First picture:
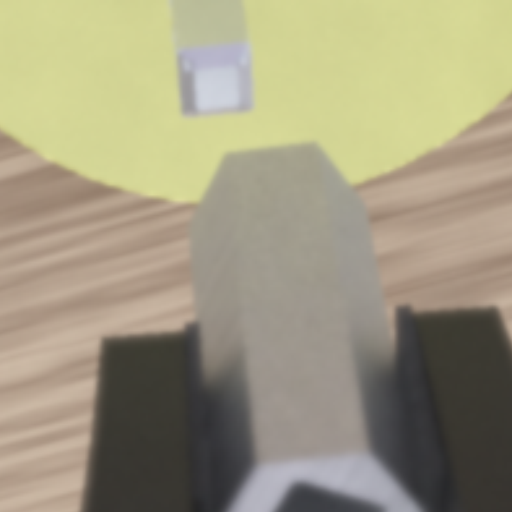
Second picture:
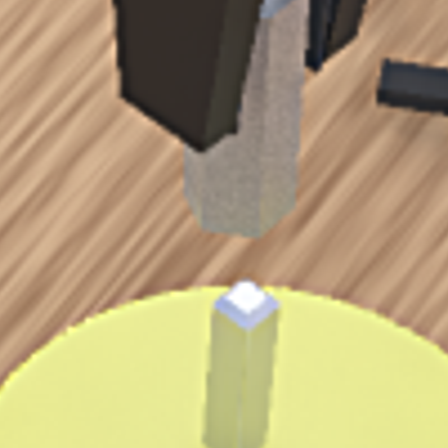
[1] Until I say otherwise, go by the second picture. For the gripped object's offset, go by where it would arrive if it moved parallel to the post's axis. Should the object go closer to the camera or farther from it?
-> Farther

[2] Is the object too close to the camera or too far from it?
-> Too close

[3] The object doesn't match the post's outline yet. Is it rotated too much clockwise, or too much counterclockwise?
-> It's rotated too much clockwise.

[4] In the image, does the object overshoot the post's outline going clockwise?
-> Yes.

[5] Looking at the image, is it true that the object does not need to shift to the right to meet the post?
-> No

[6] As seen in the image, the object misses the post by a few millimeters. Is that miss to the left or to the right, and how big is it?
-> To the left, 2.0 mm

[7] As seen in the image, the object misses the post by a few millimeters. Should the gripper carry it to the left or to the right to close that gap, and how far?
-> To the right, 2.0 mm

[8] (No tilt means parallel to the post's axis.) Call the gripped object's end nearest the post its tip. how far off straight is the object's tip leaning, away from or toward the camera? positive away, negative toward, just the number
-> -2°
